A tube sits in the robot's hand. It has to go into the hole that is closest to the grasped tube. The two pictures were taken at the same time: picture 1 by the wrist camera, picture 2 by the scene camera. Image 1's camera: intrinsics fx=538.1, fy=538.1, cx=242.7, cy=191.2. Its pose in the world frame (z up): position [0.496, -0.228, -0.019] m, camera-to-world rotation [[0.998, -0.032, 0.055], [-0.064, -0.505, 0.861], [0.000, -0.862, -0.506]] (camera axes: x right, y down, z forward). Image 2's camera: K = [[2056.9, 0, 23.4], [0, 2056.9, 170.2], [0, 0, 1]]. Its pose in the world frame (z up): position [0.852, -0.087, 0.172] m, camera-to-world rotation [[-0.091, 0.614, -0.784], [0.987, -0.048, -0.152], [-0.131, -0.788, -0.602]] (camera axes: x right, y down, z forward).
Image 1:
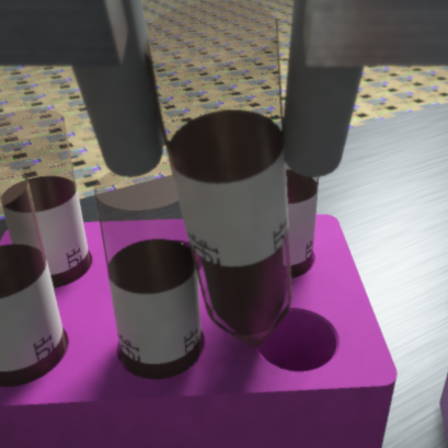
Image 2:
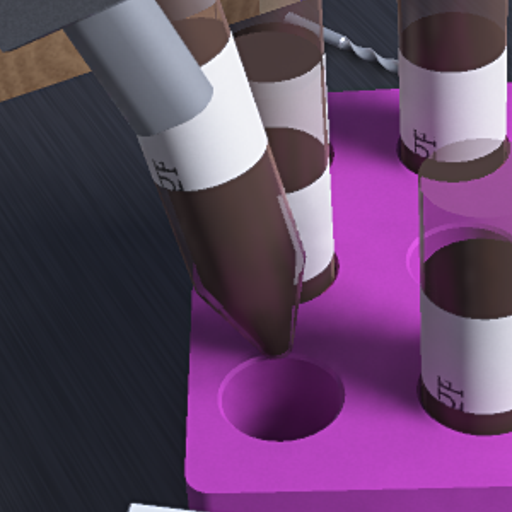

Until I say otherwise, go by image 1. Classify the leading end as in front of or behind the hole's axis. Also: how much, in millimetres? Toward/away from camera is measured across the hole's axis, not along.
In front, 2.4 mm
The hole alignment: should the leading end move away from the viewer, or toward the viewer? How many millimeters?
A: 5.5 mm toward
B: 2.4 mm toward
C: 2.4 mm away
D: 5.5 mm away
C
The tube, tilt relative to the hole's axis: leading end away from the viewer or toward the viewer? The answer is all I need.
Away
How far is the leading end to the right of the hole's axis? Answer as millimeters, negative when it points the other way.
-13.5
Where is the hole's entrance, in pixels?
[296, 337]
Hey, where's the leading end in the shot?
[254, 338]
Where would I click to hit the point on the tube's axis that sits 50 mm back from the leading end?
[239, 235]
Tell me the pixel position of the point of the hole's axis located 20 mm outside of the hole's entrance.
[299, 290]
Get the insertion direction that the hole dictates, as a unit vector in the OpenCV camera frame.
[0.00, 0.86, 0.51]
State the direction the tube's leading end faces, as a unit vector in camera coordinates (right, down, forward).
[0.09, 0.72, 0.69]
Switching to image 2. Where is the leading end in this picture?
[278, 350]
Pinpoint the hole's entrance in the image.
[280, 396]
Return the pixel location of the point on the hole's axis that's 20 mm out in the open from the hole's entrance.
[275, 329]
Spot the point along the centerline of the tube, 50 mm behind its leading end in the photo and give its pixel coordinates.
[213, 169]
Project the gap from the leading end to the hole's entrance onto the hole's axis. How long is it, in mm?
0.9 mm
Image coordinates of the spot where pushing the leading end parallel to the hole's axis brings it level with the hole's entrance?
[278, 353]
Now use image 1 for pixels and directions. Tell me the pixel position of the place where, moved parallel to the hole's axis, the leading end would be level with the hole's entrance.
[254, 340]
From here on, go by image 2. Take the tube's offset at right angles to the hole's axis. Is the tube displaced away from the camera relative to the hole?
Yes
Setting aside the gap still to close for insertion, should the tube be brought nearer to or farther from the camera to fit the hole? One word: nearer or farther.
nearer
